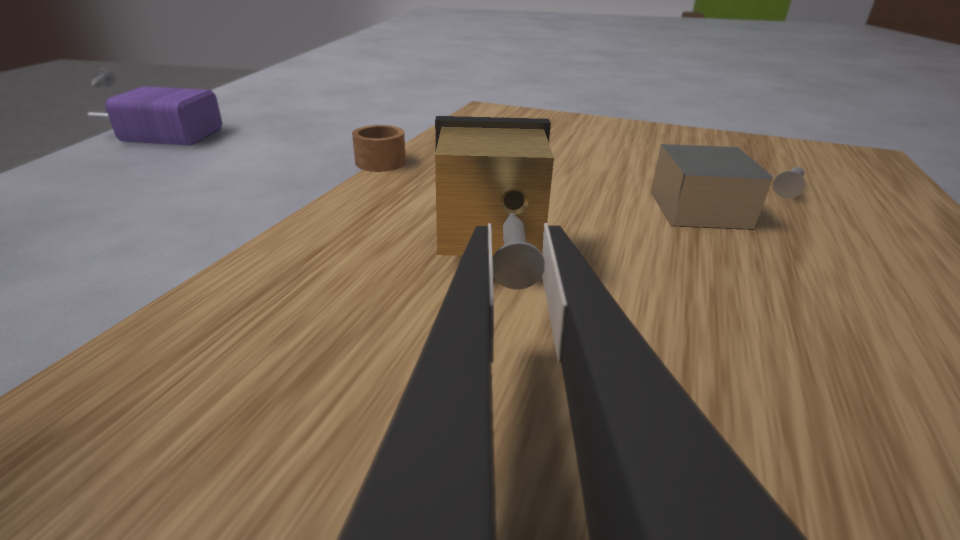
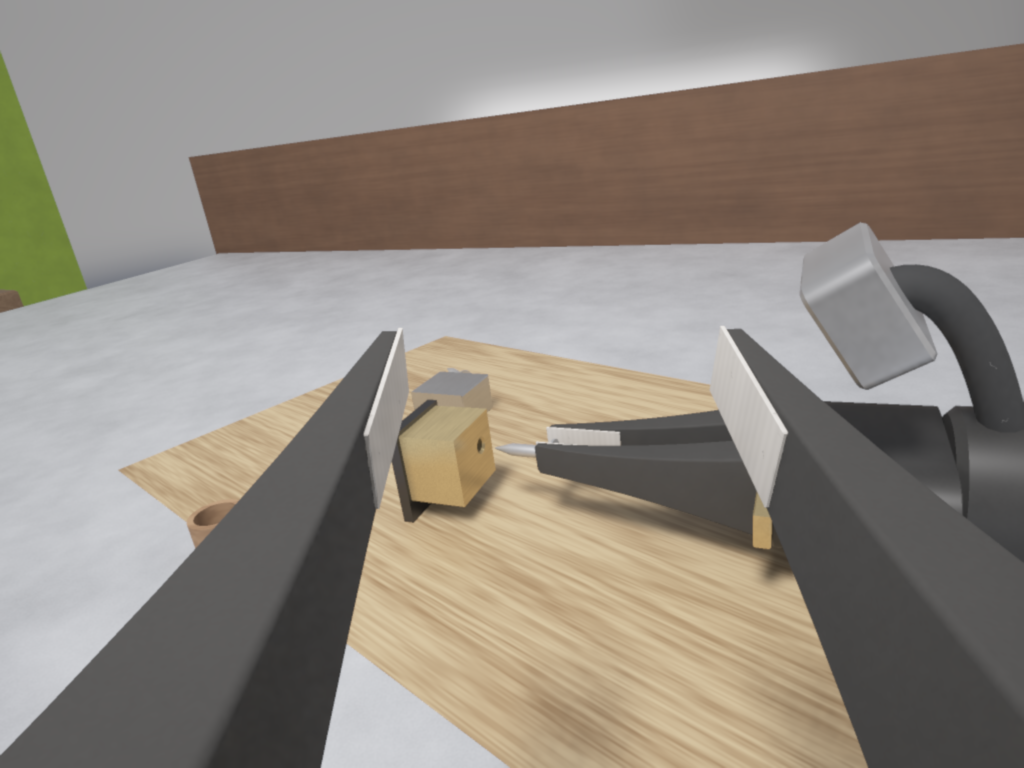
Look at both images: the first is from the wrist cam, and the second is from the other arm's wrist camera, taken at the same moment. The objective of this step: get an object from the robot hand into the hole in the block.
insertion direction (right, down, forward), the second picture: [-0.91, -0.04, 0.41]
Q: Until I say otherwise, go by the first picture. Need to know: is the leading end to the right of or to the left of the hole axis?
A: left
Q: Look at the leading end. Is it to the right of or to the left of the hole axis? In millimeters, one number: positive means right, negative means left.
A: -1.1
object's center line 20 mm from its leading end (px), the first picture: (515, 246)
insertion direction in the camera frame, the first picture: [0.00, -0.52, 0.85]
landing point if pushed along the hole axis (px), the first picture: (510, 202)
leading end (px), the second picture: (495, 448)
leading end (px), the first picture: (511, 213)
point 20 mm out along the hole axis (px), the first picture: (518, 232)
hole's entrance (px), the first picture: (514, 201)
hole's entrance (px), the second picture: (481, 445)
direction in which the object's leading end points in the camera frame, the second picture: [-0.91, -0.04, 0.41]
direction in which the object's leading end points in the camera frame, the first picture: [0.00, -0.52, 0.86]
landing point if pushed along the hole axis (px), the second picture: (480, 446)
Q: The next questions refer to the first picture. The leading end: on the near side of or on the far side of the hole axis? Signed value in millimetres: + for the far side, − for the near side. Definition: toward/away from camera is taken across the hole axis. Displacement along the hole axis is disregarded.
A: 0.1
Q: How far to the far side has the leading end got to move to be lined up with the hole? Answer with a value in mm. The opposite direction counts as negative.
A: -0.1
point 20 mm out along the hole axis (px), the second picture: (519, 448)
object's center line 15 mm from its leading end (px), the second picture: (524, 450)
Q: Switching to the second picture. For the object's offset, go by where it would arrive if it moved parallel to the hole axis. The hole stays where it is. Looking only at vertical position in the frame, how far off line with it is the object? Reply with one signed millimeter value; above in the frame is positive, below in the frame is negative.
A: -0.8 mm
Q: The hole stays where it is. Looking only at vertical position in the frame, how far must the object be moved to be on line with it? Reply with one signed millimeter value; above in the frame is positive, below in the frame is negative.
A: +0.8 mm
